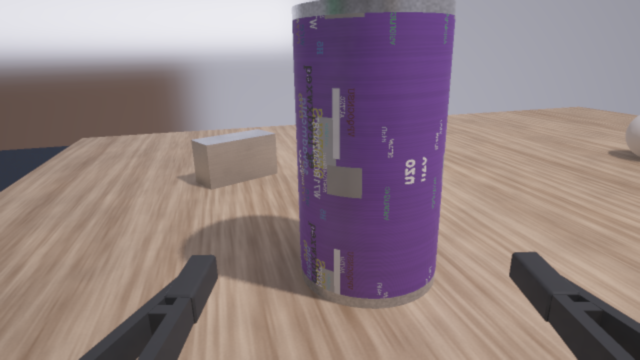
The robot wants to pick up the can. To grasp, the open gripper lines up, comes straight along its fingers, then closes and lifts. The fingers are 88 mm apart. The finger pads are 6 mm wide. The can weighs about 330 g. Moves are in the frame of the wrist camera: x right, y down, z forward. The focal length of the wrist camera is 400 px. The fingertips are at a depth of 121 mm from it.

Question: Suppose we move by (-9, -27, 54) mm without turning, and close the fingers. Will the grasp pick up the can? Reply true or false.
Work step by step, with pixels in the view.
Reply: Open fingertips: (227, 178) and (428, 175)
Their height above the table: 52 mm
Way in: a finger hits the can at (434, 190).
Answer: false

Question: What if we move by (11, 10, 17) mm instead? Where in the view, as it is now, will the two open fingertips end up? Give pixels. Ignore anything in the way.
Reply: (261, 284) and (516, 282)

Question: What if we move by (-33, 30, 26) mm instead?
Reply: (147, 332) and (386, 330)

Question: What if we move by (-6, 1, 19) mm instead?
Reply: (215, 258) and (467, 255)

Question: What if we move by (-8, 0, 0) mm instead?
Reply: (190, 267) and (481, 264)

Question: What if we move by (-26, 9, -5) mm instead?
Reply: (125, 300) and (428, 298)

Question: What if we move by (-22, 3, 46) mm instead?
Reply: (192, 250) and (403, 248)
